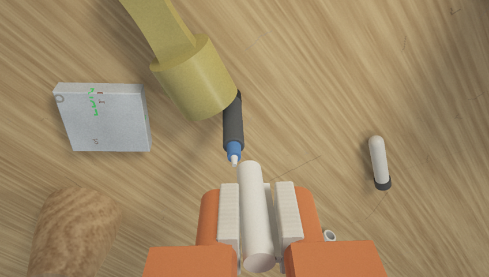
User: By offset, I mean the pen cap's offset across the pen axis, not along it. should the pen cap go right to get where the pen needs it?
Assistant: no
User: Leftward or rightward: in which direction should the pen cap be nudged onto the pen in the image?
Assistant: Leftward
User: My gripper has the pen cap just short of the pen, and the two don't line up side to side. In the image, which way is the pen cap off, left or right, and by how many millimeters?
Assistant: Right, 6 mm
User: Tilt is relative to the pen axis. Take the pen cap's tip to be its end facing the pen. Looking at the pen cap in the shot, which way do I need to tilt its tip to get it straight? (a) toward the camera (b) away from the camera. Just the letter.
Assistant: a
